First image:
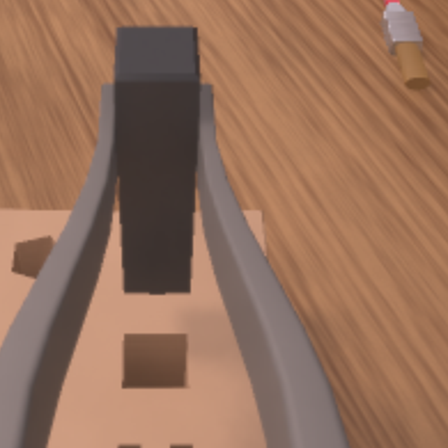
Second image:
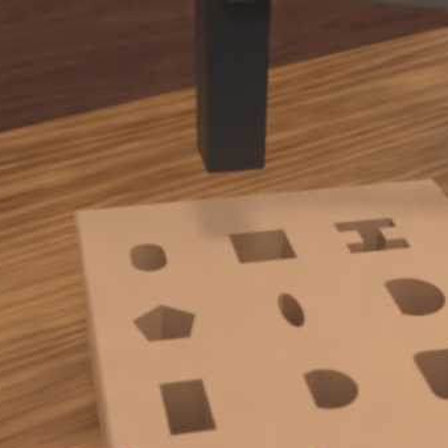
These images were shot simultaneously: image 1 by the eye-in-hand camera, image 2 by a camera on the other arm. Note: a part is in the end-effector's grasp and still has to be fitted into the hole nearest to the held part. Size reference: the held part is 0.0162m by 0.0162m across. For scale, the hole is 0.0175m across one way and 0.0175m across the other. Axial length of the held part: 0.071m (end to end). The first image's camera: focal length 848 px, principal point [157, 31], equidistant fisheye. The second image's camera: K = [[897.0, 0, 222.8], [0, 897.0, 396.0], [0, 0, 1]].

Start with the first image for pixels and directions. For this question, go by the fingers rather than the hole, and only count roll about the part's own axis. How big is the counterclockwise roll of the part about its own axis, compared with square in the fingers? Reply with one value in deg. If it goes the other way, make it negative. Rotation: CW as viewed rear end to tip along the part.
0.0
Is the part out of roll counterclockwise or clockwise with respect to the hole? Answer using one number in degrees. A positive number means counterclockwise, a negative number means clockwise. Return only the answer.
0.0
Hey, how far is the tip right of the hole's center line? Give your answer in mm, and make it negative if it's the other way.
0
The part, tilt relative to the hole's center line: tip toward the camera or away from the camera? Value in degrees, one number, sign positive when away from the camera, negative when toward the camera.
0.0
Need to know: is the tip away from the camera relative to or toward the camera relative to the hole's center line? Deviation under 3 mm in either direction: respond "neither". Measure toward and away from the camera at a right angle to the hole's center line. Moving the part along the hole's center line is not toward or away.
away
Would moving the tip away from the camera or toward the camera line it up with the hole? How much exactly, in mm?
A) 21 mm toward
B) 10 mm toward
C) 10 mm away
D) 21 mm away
B
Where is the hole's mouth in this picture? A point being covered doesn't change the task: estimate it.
[155, 360]
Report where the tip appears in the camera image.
[157, 270]
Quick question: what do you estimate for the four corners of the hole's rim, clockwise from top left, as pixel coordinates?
[123, 333], [187, 333], [189, 388], [122, 388]
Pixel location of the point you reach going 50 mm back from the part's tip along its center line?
[157, 128]
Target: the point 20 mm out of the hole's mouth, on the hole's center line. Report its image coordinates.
[155, 321]
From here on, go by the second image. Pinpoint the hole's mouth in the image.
[262, 245]
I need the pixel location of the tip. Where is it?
[230, 160]
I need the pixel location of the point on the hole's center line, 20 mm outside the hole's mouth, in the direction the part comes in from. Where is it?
[264, 185]
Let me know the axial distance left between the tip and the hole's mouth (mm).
28 mm
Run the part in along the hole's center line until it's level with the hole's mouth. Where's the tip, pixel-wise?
[229, 248]
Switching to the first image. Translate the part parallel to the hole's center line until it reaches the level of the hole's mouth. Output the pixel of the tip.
[157, 329]
